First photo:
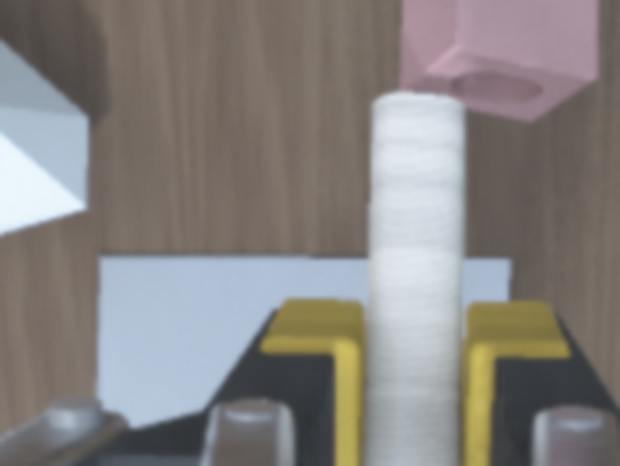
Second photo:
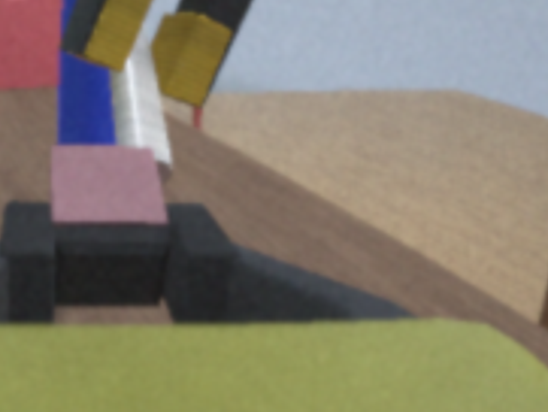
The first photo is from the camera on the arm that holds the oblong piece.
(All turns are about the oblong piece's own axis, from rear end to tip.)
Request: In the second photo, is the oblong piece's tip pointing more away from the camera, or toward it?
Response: toward
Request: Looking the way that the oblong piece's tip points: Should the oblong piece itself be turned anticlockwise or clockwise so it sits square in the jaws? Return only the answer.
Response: anticlockwise
